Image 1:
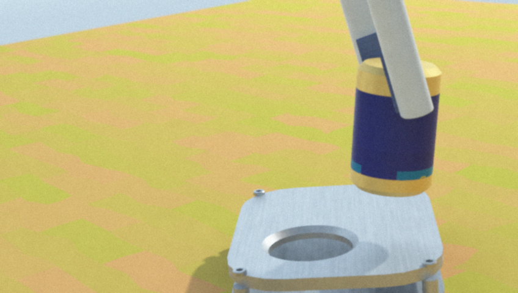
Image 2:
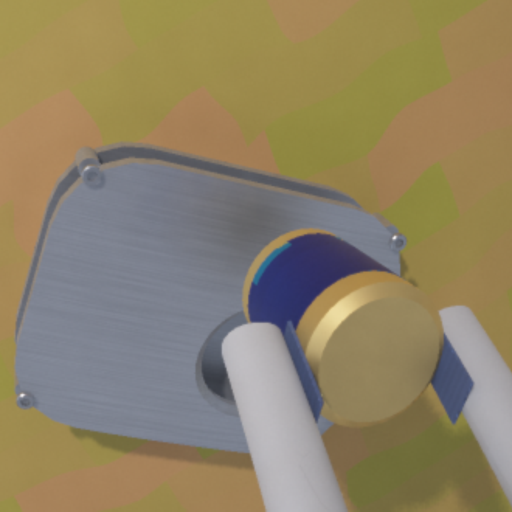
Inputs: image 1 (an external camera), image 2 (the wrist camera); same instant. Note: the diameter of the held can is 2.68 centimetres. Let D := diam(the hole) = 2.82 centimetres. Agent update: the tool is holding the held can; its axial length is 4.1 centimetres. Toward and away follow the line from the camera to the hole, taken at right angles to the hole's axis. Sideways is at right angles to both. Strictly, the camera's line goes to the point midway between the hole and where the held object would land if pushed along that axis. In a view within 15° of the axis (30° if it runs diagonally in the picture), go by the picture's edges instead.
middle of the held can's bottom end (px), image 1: (390, 186)
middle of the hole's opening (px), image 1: (310, 242)
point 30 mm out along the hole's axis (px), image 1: (303, 155)
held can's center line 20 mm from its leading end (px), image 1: (394, 127)
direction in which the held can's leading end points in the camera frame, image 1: [-0.04, 0.97, 0.26]
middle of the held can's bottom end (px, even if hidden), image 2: (299, 287)
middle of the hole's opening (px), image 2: (259, 363)
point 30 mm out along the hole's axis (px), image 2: (296, 433)
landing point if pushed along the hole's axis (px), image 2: (277, 257)
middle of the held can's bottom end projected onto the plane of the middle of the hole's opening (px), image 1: (392, 232)
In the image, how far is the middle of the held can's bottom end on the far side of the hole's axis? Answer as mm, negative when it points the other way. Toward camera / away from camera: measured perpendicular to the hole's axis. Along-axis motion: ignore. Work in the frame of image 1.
5
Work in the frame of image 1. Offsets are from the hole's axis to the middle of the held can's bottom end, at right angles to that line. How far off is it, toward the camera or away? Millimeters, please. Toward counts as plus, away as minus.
-5 mm
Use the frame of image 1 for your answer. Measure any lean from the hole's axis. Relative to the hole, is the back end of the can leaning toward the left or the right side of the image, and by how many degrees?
Toward the right side, 7 degrees
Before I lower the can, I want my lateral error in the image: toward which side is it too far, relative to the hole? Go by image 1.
The right.
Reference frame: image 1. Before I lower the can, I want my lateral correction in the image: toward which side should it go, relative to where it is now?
The left.
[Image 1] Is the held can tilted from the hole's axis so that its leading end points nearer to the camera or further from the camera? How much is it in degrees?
nearer, 1°
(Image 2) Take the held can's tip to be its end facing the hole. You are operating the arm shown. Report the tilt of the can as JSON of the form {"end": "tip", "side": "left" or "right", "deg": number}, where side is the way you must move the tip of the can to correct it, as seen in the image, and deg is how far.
{"end": "tip", "side": "right", "deg": 4}
